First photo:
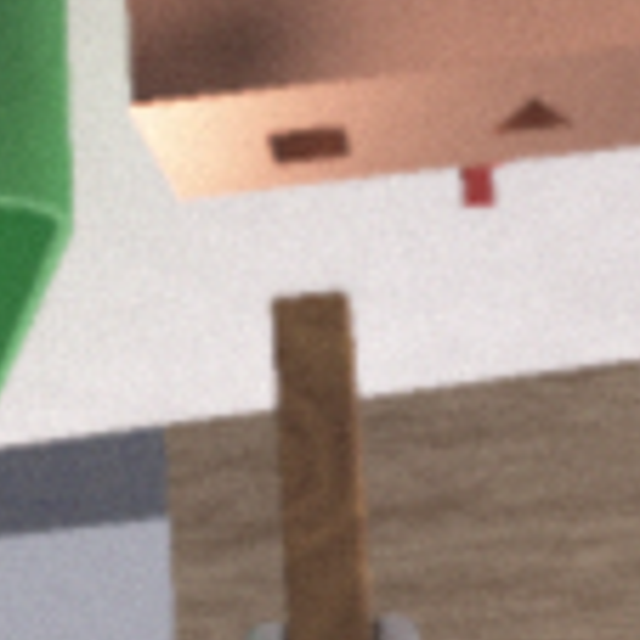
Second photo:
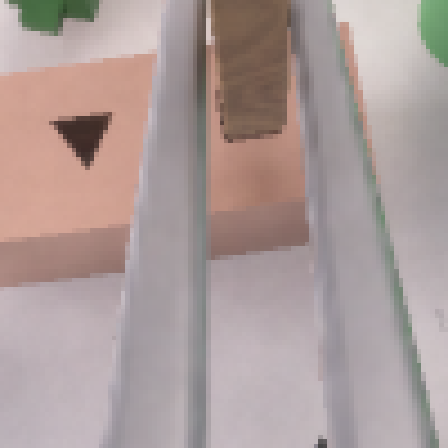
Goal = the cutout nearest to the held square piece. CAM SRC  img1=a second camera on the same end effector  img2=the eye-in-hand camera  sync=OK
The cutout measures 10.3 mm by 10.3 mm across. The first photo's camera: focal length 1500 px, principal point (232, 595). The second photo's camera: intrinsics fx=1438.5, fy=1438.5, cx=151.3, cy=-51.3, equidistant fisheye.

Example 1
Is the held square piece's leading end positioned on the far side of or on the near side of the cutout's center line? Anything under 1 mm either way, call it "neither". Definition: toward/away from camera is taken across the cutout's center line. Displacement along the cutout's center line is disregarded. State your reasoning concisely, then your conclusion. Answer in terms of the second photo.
The second photo: tip at (252, 104), cutout at (248, 110)
The first photo: tip at (312, 303), cutout at (308, 145)
Let g be the gap along the axis, d the offset away from the second photo's camera, and s the offset to the right in the second photo
s ≈ 0.6 mm
In the second photo it looks 0.9 mm out along the axis: 0.28 g + 0.96 d = 0.9
In the first photo it looks 18.7 mm out along the axis: 0.91 g + 0.4 d = 18.7
Solving: g = 23.1 mm, d = -5.8 mm
Answer: near side
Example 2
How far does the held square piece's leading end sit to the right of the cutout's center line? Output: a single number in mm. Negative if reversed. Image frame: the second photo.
0.6
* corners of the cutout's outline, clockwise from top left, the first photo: (262, 133), (344, 123), (351, 156), (274, 165)
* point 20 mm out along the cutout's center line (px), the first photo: (316, 294)
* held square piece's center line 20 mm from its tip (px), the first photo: (321, 461)
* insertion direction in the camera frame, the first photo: [-0.05, -0.99, 0.13]
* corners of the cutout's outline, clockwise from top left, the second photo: (214, 86), (274, 77), (283, 134), (223, 143)
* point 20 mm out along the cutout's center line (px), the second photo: (246, 74)
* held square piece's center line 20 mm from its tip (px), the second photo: (250, 63)
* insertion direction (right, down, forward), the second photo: [0.08, 0.39, 0.92]
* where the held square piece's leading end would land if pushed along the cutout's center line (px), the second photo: (254, 143)
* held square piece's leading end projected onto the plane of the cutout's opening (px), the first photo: (302, 126)
